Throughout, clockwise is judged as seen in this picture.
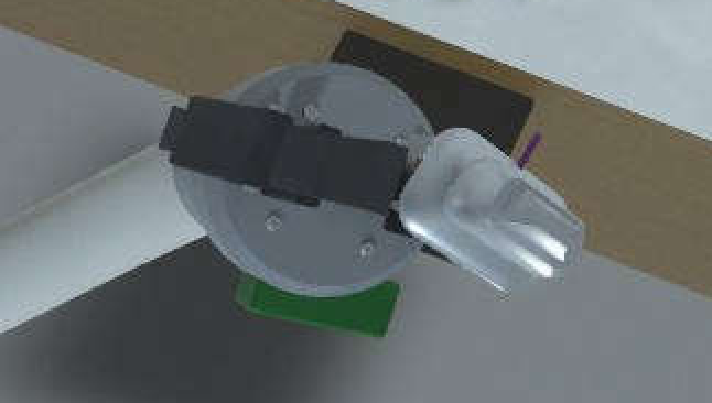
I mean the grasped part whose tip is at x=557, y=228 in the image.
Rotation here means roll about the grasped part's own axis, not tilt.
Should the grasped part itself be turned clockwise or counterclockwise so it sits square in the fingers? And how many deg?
Counterclockwise, 15°
